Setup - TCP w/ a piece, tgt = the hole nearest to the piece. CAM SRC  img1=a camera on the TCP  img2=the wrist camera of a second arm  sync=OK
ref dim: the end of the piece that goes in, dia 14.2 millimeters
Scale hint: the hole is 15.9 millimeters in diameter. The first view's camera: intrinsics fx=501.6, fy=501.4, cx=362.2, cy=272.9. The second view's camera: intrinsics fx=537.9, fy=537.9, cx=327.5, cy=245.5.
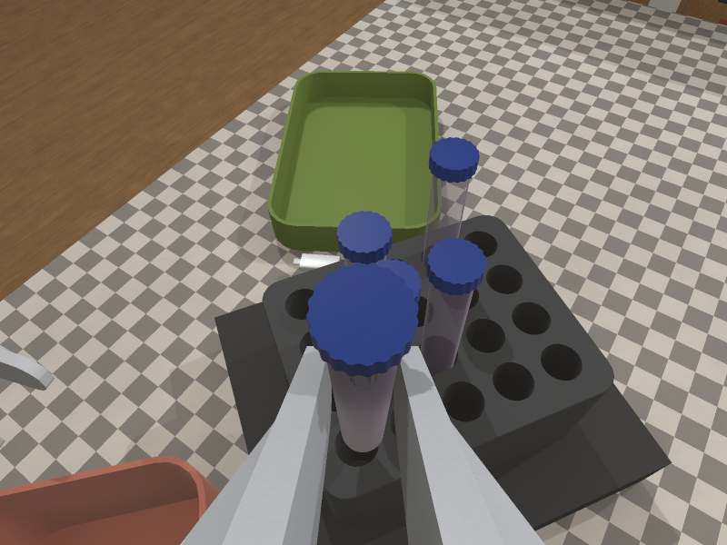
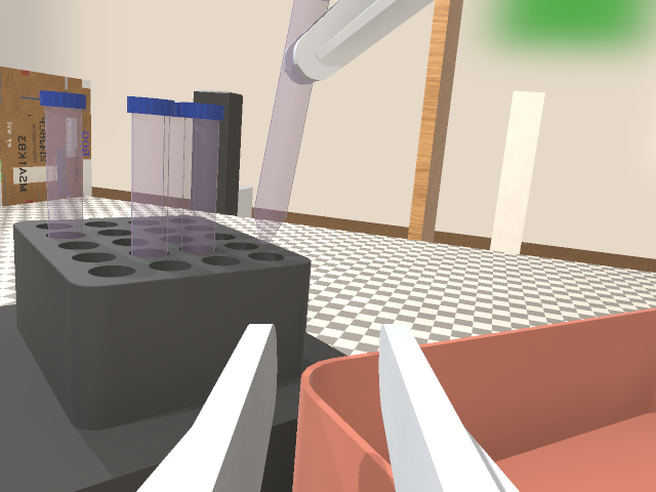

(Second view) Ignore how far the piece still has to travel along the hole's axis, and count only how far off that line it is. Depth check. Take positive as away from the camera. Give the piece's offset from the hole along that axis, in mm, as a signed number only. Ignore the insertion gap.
+2.0
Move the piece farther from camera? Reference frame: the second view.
No
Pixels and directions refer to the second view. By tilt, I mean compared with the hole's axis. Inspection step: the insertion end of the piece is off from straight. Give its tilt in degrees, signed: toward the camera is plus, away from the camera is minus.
3°
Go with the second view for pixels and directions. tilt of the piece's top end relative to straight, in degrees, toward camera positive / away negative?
-3°
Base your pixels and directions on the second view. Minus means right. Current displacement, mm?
1.3 mm
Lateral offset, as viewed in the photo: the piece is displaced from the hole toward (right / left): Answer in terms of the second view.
Left
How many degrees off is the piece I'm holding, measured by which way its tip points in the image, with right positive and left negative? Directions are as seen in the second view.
-8°
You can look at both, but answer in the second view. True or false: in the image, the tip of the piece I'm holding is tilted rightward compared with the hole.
False
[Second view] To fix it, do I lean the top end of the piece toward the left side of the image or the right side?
Left side
